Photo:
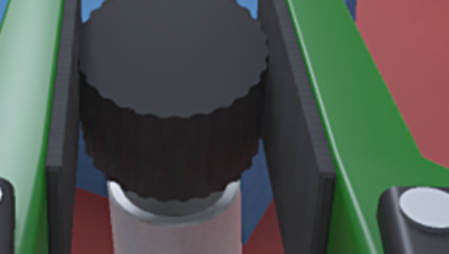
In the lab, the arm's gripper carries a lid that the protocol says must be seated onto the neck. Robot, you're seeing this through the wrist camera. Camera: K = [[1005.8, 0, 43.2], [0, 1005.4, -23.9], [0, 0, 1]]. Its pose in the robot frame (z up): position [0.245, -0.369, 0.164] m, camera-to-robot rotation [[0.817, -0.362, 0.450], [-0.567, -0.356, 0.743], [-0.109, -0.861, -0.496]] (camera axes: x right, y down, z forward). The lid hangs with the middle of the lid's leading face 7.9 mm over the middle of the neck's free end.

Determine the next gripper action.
Tilt the lid's rear end 2° to the left and 11° away from the viewer, pivoting on its lower end. Then guide it straight on.
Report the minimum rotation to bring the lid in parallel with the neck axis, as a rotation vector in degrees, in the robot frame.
[-10, 5, 0]
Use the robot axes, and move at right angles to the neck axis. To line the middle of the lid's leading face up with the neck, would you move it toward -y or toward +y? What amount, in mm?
-y, 0.1 mm
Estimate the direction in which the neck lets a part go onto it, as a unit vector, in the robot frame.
[0.00, 0.00, -1.00]
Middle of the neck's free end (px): (173, 178)
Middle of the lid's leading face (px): (170, 129)
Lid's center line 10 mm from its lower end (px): (170, 74)
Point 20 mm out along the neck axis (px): (165, 50)
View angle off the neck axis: 48°
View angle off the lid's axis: 41°
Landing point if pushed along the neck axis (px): (173, 178)
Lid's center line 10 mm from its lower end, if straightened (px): (166, 63)
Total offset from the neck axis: 0.1 mm
